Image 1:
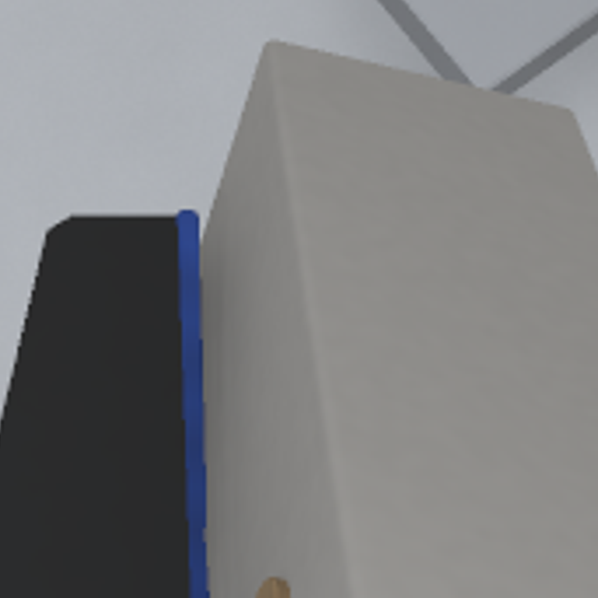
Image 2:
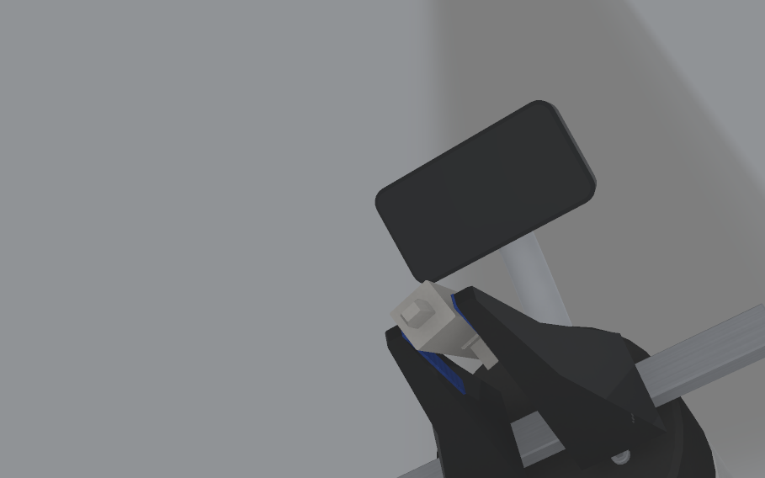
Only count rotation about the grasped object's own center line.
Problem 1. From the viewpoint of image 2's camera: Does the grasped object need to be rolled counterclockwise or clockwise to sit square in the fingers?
clockwise
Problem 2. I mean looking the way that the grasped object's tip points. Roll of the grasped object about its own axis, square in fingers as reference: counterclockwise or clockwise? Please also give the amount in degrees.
13.9° clockwise
